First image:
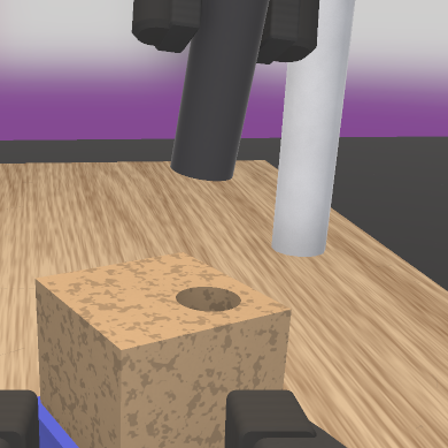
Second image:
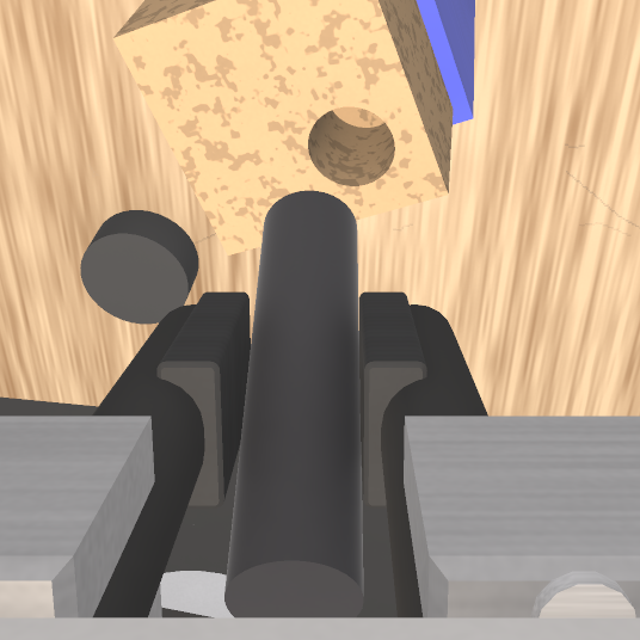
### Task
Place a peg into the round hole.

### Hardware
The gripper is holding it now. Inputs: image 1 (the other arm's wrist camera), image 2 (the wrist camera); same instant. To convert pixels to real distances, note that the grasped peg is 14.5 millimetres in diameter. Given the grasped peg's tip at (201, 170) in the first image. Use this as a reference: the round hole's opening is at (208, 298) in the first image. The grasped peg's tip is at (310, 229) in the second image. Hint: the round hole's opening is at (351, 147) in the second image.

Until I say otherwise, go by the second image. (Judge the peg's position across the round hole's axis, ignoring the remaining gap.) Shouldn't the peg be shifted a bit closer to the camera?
No
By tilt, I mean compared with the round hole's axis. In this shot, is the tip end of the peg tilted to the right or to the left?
It's tilted to the left.
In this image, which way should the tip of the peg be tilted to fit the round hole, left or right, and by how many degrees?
Right, 7 degrees
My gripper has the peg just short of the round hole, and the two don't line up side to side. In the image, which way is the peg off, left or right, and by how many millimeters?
Left, 3 mm
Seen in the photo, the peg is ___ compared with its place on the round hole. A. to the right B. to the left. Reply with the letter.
B
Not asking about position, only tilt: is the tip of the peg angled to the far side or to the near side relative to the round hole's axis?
near side
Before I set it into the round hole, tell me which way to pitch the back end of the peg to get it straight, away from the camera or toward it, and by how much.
Toward the camera by 3°
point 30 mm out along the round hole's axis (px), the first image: (215, 176)
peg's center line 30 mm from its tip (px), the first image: (227, 31)
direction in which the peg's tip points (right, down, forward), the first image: [-0.14, 0.88, 0.45]
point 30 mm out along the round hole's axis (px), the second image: (330, 235)
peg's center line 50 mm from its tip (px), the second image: (299, 487)
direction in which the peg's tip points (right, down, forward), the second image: [0.00, -0.67, 0.75]
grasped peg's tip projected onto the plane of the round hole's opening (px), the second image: (334, 139)
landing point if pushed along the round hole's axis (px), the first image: (195, 296)
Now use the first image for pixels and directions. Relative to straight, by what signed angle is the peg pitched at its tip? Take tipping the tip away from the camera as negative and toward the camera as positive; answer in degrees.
-3°
